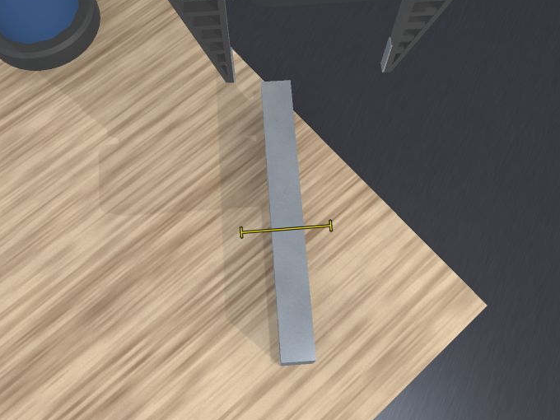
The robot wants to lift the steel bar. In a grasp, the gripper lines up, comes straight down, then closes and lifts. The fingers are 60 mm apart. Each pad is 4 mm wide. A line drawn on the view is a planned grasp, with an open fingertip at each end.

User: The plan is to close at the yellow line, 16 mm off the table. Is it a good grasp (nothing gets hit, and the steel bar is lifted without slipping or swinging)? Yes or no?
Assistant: Yes
